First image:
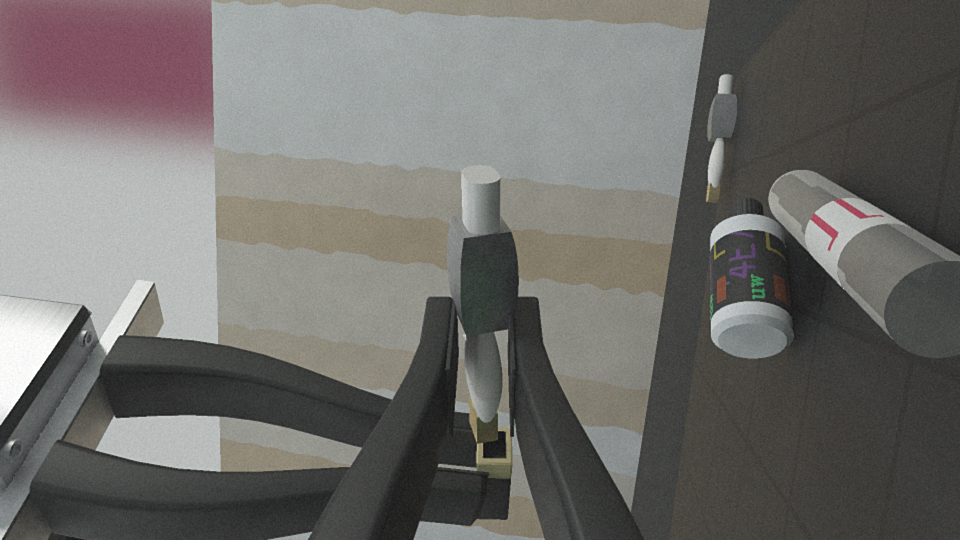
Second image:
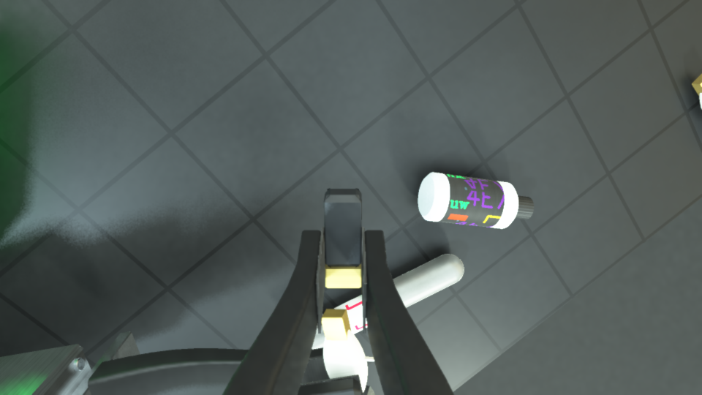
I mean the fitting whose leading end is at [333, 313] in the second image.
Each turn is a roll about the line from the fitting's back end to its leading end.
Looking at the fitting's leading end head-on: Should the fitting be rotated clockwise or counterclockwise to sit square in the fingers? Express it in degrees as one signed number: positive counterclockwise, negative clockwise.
16

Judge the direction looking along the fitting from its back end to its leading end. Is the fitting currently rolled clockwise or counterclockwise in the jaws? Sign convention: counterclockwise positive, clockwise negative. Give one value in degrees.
16

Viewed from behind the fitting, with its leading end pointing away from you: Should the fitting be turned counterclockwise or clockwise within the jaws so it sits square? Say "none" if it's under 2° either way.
clockwise
